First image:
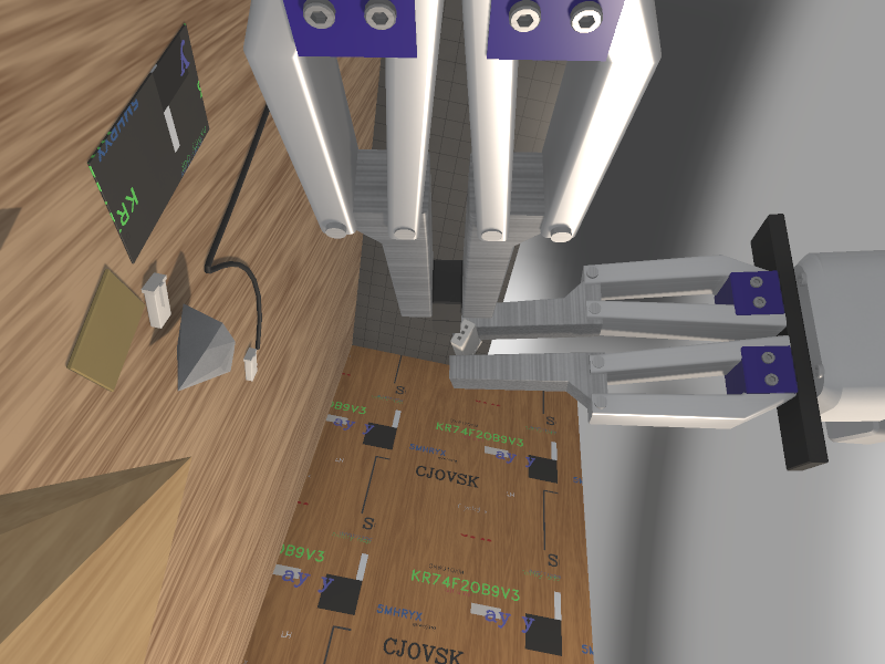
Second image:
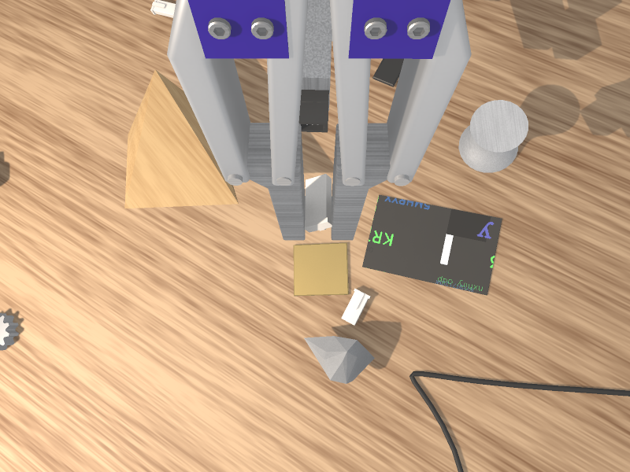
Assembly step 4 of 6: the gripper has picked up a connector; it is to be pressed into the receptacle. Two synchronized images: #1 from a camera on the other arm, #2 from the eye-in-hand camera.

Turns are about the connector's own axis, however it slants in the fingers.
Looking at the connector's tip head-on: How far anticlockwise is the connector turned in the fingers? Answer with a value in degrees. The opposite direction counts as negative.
-30.7

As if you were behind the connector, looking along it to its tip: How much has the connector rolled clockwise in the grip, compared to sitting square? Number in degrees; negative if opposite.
-30.7

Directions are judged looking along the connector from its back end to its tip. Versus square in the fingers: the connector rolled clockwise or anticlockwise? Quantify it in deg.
30.7 deg anticlockwise

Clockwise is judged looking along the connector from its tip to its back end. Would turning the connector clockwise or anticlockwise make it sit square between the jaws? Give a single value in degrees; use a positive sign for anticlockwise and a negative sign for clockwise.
30.7
